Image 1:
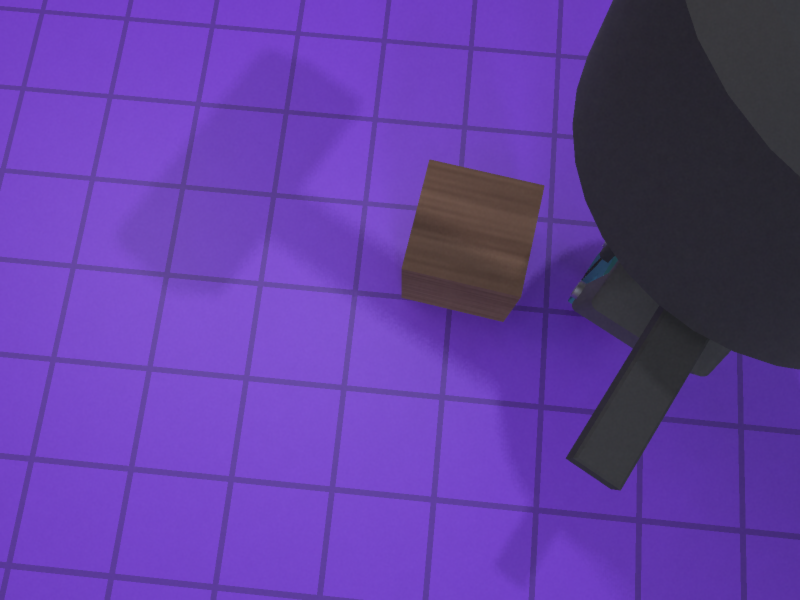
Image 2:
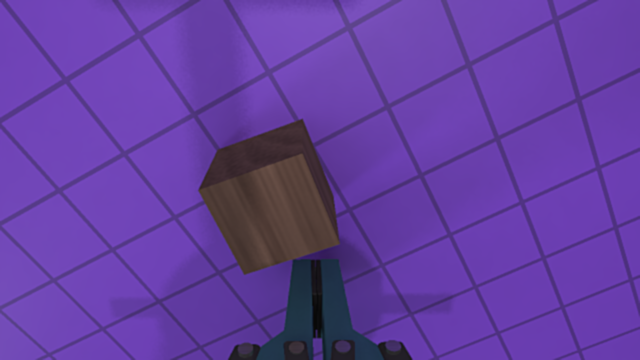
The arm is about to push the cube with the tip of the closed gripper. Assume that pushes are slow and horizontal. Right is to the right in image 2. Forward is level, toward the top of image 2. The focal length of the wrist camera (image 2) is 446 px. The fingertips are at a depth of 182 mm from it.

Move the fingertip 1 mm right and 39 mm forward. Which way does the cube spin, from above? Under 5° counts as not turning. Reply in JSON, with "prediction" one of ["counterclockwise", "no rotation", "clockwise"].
{"prediction": "counterclockwise"}

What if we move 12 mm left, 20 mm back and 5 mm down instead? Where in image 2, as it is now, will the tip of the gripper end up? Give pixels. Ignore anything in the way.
(287, 310)
